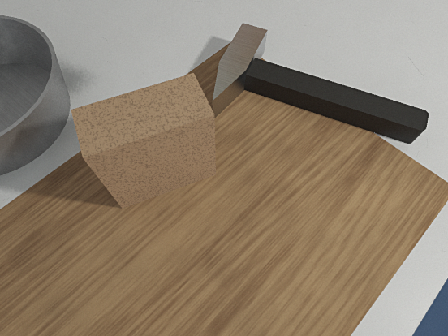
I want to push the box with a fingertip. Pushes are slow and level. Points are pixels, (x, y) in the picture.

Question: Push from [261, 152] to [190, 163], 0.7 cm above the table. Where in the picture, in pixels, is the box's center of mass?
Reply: [154, 147]

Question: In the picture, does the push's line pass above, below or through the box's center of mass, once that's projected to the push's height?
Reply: Through it

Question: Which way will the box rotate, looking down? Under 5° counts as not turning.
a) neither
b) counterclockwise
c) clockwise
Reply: a
